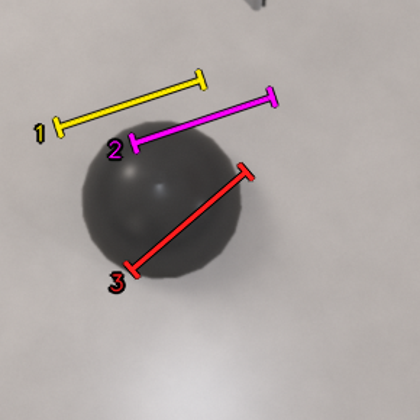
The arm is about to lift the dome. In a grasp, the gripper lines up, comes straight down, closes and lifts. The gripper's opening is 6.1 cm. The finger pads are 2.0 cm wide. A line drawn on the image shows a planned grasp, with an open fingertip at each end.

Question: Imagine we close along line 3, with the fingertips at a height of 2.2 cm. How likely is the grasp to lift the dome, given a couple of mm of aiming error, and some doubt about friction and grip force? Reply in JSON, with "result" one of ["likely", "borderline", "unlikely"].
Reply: {"result": "unlikely"}
